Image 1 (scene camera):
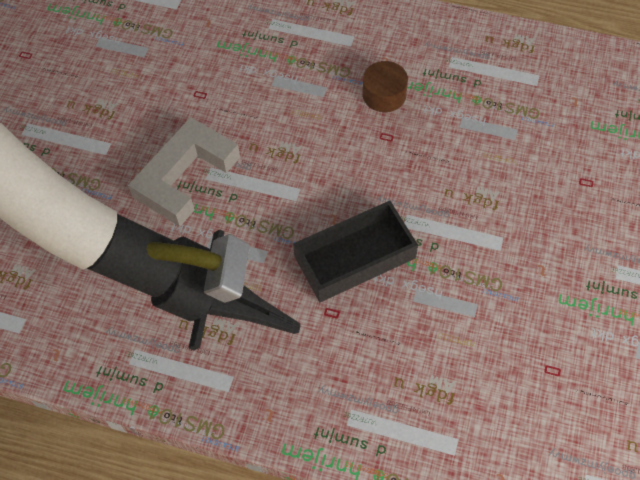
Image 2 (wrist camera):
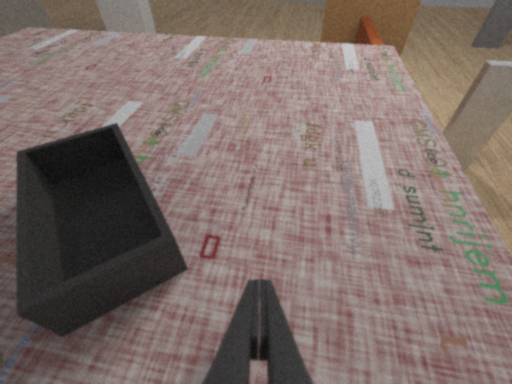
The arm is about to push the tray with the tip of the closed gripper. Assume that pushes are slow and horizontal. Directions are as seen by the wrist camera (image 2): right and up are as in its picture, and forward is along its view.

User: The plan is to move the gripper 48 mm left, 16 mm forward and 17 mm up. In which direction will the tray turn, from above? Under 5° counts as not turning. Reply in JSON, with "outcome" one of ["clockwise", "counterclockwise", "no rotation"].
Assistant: {"outcome": "no rotation"}

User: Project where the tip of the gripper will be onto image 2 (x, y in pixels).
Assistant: [158, 238]

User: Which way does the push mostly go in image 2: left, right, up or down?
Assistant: left

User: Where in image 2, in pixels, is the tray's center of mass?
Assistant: [99, 210]

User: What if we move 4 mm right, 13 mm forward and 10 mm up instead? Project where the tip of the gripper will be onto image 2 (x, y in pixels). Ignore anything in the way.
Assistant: [269, 254]

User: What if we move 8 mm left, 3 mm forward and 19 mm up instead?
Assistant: [240, 239]

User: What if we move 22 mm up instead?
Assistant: [259, 231]

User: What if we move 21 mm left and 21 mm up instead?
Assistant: [209, 234]
